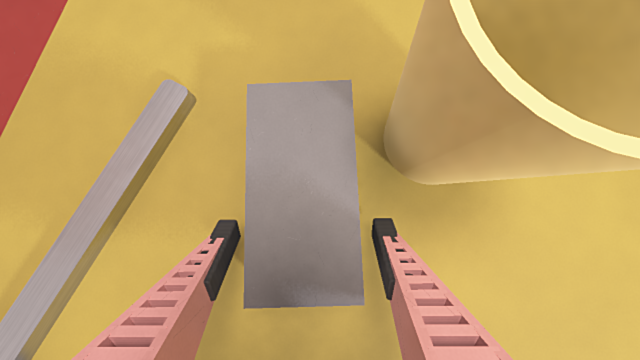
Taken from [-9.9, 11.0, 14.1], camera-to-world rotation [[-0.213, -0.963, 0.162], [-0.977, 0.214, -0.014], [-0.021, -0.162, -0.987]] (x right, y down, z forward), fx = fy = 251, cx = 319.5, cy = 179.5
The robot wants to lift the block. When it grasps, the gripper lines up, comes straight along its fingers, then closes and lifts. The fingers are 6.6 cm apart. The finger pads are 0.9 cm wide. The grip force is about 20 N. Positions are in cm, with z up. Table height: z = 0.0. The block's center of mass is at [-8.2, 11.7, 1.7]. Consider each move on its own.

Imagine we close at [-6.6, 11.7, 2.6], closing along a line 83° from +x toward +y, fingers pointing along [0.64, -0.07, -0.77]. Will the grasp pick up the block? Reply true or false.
true

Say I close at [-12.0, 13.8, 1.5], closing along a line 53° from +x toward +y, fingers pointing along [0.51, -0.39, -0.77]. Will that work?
No.

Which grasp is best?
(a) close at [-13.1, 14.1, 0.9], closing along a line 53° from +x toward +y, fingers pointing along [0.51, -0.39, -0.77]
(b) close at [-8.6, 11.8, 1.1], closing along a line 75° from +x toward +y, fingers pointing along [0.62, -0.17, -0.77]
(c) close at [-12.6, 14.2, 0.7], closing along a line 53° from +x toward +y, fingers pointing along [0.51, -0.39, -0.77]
(b)

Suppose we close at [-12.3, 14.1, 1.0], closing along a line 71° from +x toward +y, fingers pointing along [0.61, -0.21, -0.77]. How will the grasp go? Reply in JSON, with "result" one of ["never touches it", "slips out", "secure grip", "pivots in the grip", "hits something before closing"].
{"result": "hits something before closing"}

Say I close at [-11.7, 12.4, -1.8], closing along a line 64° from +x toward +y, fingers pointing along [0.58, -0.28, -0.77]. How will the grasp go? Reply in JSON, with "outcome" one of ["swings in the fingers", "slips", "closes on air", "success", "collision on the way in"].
{"outcome": "collision on the way in"}

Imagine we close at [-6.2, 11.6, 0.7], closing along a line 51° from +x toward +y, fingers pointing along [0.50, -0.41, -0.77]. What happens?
A finger hits the block on the way in.
